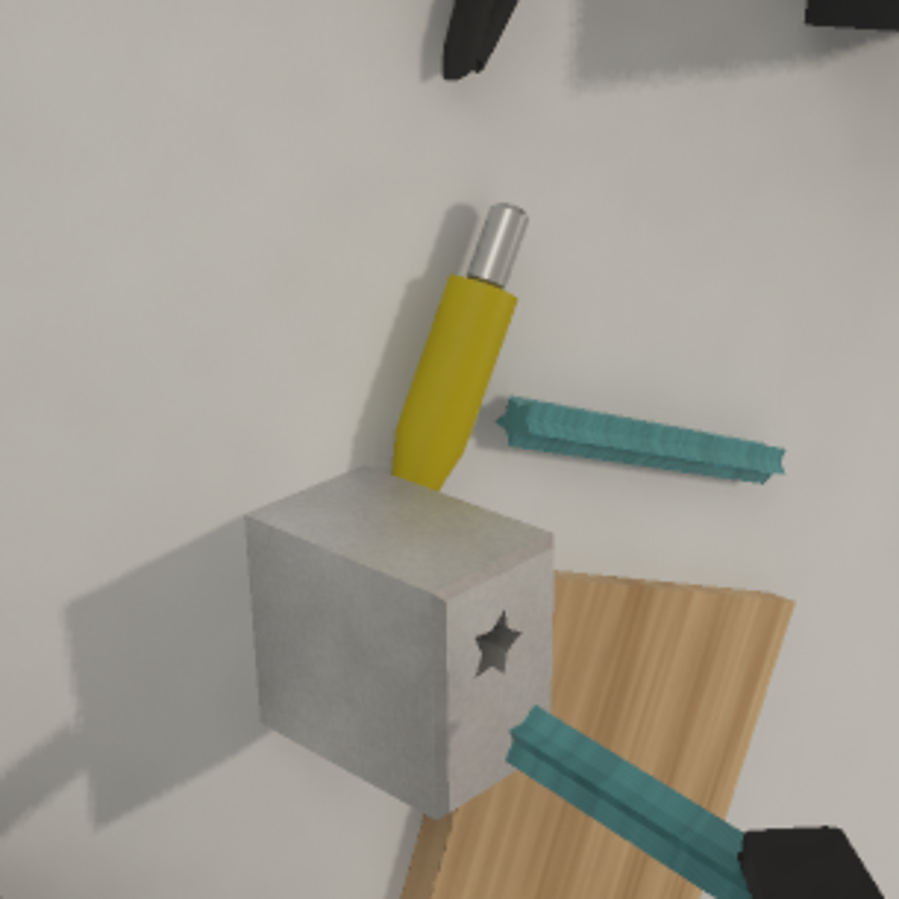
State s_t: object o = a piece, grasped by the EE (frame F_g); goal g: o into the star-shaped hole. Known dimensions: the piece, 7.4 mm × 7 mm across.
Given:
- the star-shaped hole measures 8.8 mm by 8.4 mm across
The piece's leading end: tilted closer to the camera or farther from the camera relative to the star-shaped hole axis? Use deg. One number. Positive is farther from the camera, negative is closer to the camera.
-4
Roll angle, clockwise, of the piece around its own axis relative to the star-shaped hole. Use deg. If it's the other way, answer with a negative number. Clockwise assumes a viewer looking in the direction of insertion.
-2
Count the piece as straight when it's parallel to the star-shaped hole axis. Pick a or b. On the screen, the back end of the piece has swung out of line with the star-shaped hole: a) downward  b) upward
a
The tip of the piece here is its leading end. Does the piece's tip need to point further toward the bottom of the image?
Yes
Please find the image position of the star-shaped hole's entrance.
[496, 646]
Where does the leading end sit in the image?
[523, 733]
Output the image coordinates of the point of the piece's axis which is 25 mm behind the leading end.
[703, 846]
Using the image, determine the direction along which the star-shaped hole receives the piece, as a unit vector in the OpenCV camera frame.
[-0.69, -0.30, 0.66]
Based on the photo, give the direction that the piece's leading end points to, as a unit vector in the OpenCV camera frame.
[-0.68, -0.42, 0.60]
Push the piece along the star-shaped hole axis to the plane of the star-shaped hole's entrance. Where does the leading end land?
[476, 710]
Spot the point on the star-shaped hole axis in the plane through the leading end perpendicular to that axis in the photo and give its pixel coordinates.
[544, 667]
